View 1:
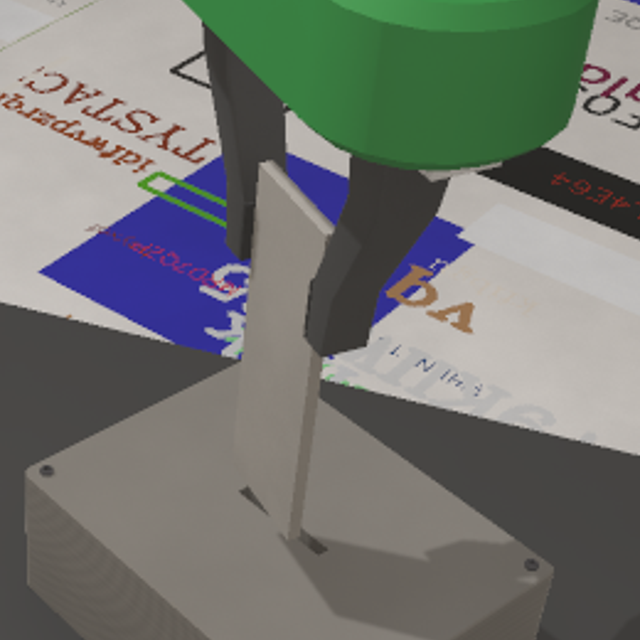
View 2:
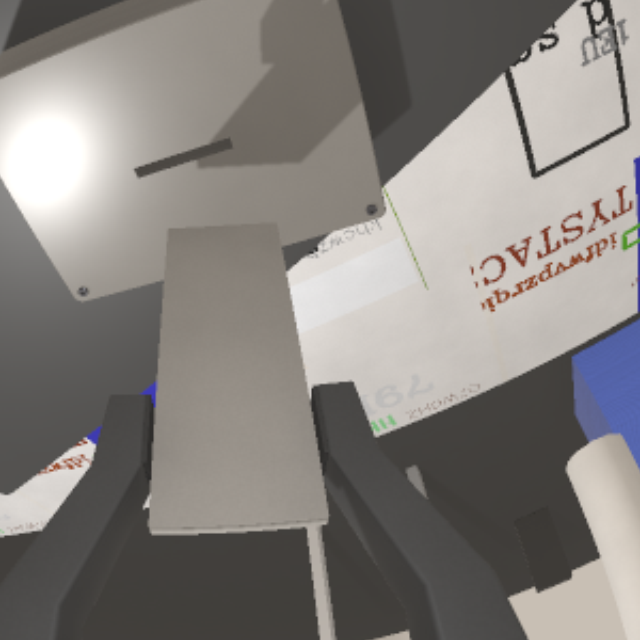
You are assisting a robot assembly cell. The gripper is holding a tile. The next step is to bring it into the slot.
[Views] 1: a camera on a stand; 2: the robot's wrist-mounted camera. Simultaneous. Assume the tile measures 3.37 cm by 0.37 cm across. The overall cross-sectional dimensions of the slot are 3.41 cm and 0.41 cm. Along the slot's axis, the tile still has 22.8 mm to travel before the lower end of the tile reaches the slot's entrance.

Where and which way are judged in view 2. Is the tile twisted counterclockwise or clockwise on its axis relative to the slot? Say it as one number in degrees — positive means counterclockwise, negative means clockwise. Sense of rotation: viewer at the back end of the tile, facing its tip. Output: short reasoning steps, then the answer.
Across its tip, its midline runs from (168, 233) to (276, 226)
Matched to the slot, that would run from (172, 244) to (274, 214)
So it's rolled about 16° clockwise
Final answer: -16
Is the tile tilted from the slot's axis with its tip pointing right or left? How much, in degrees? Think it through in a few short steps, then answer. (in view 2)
Tip at (222, 230)
50 mm back along its center line: (229, 349)
If it were straight, that would be at (229, 349)
The difference has a component of 0.0 px right
At about 4.14 px/mm, that's 0.0 / 4.14 = 0.0 mm
Its back end leans asin(0.0 / 50) = 0° that way
Final answer: 0°
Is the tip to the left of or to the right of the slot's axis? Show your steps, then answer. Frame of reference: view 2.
Tip at (222, 230), slot at (182, 158)
Gap along the axis ≈ 22.8 mm
Pushed straight in, it lands at (220, 191)
Its miss has a component of 37.5 px right
Scale that way ≈ 2.96 px/mm
Offset = 37.5 / 2.96 = 12.7 mm
Final answer: right
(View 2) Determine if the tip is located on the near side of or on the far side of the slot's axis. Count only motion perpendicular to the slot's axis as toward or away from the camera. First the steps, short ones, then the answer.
View 2: tip at (222, 230), slot at (182, 158)
View 1: tip at (264, 499), slot at (282, 520)
Let g be the gap along the axis, d the offset away from view 2's camera, and s the offset to the right in view 2
s ≈ 12.6 mm
In view 2 it looks 21.5 mm out along the axis: 0.47 g + 0.88 d - 0.06 s = 21.5
In view 1 it looks 4.9 mm out along the axis: 0.73 g - 0.33 d - 0.6 s = 4.9
Solving: g = 23.0 mm, d = 13.0 mm
Final answer: far side
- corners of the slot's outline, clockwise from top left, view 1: (238, 491), (248, 485), (328, 549), (318, 555)
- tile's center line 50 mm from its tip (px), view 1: (281, 354)
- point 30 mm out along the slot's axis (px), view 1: (292, 441)
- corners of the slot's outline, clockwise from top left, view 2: (133, 168), (229, 137), (233, 148), (138, 178)
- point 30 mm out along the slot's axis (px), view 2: (180, 207)
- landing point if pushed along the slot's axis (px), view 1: (258, 559)
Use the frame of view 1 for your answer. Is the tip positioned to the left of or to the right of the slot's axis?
left
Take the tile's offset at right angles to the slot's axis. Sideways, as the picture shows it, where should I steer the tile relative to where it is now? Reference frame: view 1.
Further right
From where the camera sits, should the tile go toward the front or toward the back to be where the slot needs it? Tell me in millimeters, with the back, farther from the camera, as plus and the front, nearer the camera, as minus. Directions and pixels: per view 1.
+17.3 mm
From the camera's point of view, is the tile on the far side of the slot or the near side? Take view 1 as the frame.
The near side
